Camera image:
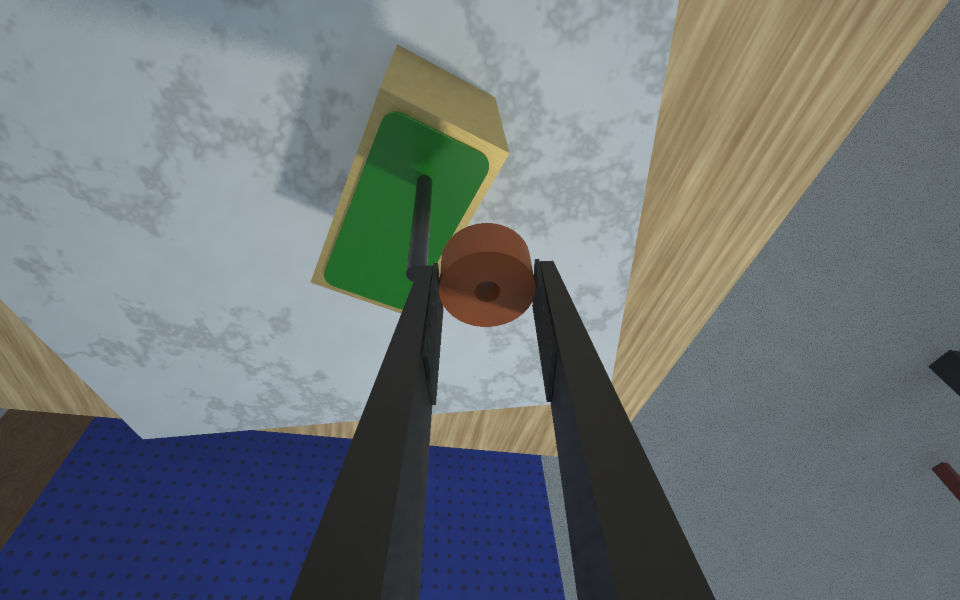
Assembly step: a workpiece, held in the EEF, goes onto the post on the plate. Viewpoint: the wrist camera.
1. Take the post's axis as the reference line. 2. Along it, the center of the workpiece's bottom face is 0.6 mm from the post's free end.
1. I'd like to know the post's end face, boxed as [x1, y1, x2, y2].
[406, 265, 426, 282]
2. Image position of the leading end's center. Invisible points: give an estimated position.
(485, 261)
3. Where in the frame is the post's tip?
(416, 274)
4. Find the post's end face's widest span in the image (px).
21 px
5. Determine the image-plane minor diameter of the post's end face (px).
17 px
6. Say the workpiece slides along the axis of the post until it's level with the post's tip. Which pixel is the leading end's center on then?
(485, 260)
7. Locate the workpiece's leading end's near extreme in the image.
(487, 222)
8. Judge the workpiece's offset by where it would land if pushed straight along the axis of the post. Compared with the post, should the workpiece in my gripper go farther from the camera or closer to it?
It should go farther from the camera.
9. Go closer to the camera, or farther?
Farther.
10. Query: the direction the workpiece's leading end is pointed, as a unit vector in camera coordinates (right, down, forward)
[0.00, -0.65, 0.76]
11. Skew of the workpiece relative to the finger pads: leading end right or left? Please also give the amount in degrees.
left, 1 deg
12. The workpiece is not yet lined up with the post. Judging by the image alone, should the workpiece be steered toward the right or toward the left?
Toward the left
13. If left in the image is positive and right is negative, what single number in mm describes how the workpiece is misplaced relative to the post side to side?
-21.5 mm
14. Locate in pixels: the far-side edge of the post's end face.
(417, 282)
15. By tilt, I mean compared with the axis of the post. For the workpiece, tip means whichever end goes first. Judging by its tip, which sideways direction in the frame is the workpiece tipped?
Right
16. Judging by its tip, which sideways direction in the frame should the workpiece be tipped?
Left
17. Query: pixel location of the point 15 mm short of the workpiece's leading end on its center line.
(487, 291)
